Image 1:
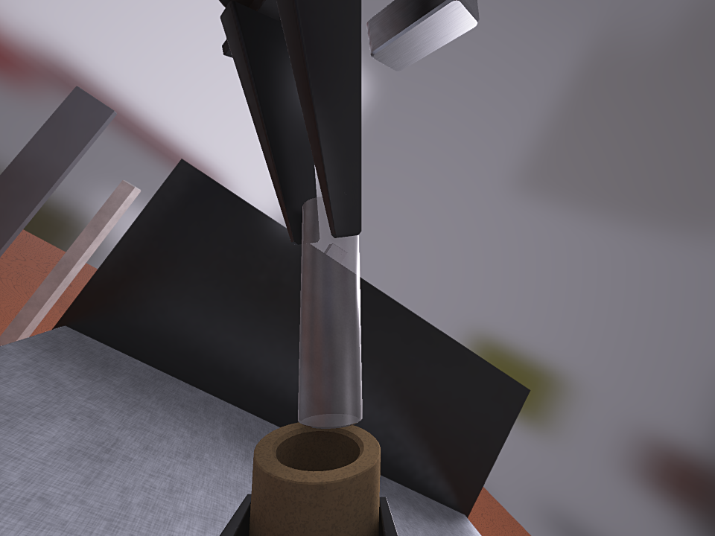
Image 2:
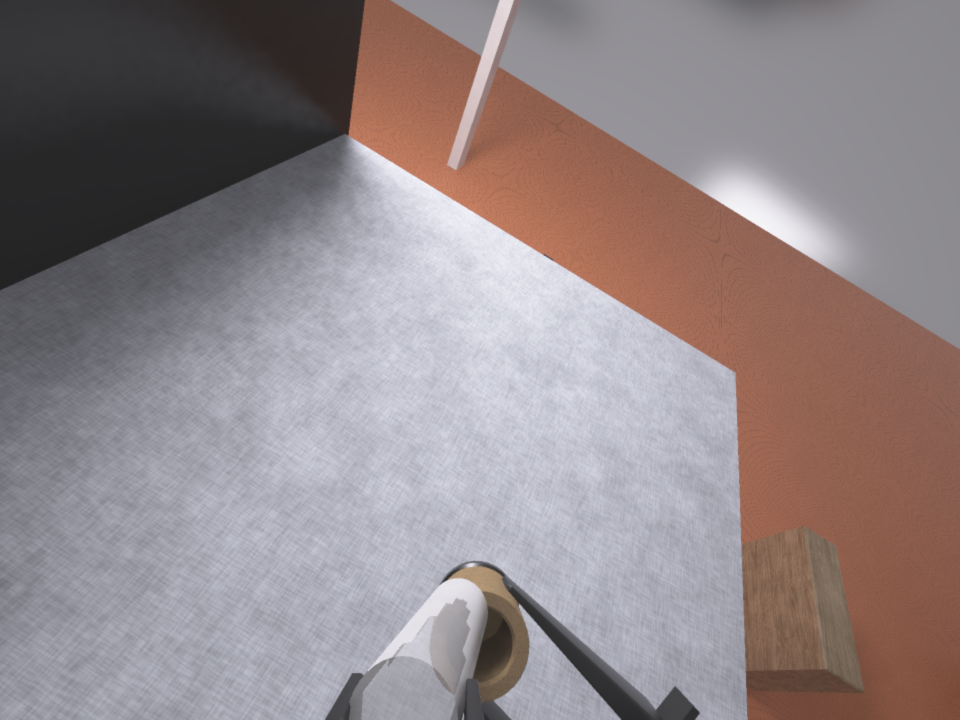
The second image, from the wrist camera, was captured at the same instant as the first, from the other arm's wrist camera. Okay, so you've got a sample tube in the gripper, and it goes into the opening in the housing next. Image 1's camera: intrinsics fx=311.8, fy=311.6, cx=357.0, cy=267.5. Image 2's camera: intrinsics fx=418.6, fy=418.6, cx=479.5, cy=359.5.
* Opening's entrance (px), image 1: (318, 445)
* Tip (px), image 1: (330, 420)
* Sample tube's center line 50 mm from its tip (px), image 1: (330, 307)
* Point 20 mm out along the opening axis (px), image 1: (320, 391)
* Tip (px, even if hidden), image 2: (458, 610)
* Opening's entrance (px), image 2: (479, 645)
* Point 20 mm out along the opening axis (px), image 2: (481, 665)
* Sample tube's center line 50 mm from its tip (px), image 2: (439, 648)
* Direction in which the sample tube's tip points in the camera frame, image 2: [0.09, 0.29, 0.95]
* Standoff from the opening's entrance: 2 mm
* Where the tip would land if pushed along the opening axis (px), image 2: (458, 609)
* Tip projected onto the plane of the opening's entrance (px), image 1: (330, 425)

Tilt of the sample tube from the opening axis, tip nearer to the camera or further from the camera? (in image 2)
Further

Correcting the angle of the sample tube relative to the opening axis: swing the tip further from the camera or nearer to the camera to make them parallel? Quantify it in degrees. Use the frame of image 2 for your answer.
Nearer, 5°

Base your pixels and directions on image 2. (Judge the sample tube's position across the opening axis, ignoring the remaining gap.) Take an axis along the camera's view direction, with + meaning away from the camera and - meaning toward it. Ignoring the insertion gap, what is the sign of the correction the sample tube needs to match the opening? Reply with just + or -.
+

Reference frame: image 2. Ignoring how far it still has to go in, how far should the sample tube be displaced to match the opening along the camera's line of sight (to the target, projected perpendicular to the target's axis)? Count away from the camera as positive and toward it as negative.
+16 mm

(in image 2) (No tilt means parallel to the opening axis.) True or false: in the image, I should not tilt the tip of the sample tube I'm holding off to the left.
False

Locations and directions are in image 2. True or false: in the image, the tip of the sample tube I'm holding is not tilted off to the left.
True

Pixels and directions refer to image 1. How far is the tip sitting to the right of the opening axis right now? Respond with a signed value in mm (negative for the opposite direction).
+4

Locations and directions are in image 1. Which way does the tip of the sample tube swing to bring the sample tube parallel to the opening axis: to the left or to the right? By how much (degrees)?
Left, 2°

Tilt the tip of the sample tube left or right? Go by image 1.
Left
